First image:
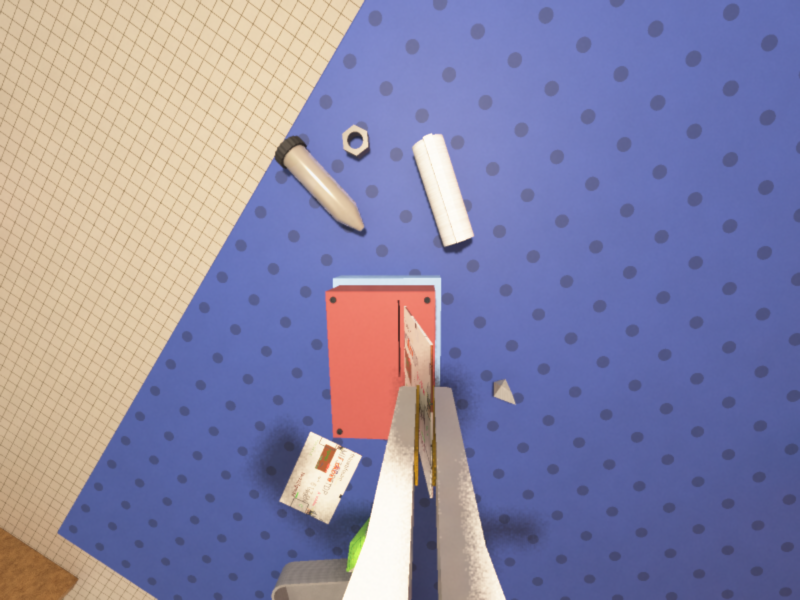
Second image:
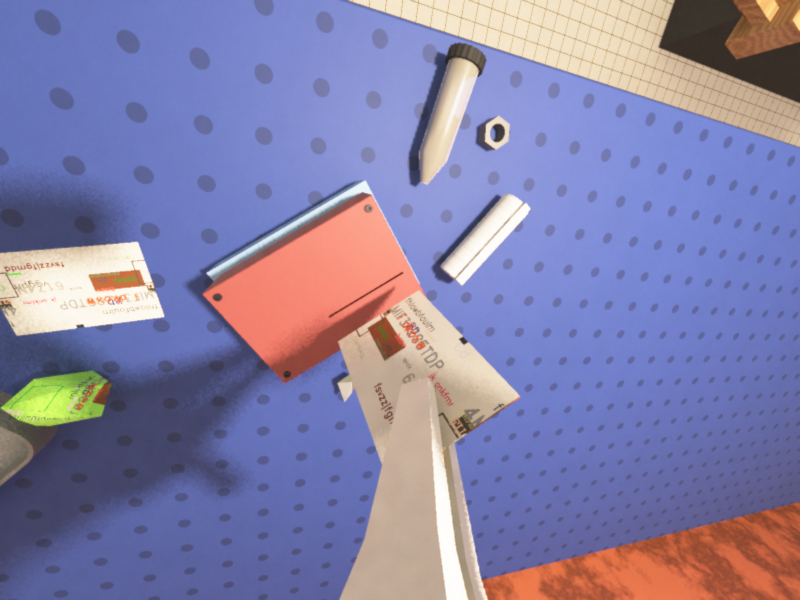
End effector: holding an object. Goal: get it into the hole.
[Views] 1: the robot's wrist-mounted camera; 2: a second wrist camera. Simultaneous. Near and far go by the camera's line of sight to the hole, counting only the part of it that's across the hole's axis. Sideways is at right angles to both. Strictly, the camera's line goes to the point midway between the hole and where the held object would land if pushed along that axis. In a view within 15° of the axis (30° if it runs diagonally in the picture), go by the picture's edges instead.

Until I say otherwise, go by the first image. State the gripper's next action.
Tilt the object's back end 8.8 deg left and 4.6 deg to the far side, pivoting on its tip. Move the object 5.3 mm left and 2.2 mm to the far side. Then slide it straight in.
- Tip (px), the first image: (405, 349)
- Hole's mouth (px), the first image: (399, 339)
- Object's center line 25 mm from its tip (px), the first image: (410, 363)
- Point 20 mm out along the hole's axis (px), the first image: (396, 349)
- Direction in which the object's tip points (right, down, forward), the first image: [-0.09, -0.13, 0.99]
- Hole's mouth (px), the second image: (366, 294)
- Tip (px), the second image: (379, 315)
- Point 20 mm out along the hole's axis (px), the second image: (371, 306)
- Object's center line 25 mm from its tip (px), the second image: (394, 340)
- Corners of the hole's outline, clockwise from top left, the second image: (329, 315), (401, 272), (402, 274), (330, 317)
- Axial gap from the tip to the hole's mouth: 23.8 mm
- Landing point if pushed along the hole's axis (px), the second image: (371, 300)
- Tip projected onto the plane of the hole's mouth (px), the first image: (407, 338)
